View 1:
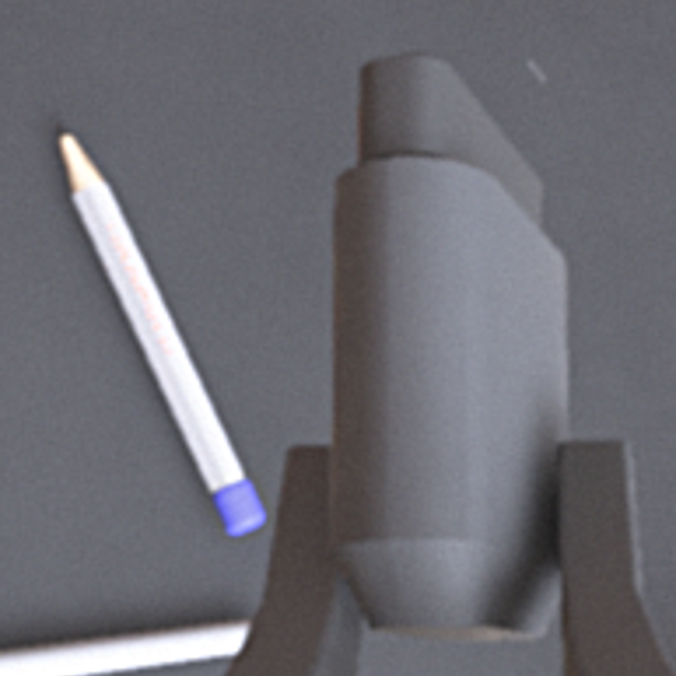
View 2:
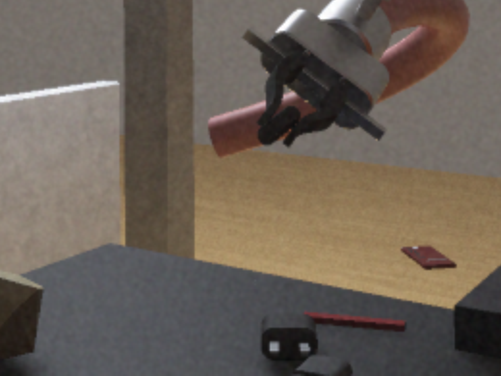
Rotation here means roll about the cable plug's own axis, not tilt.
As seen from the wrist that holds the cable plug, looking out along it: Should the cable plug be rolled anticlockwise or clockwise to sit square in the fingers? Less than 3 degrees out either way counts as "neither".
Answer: clockwise

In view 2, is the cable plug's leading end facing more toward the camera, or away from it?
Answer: toward

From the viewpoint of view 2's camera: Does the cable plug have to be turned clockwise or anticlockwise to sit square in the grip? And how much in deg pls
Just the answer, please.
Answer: anticlockwise, 15 degrees
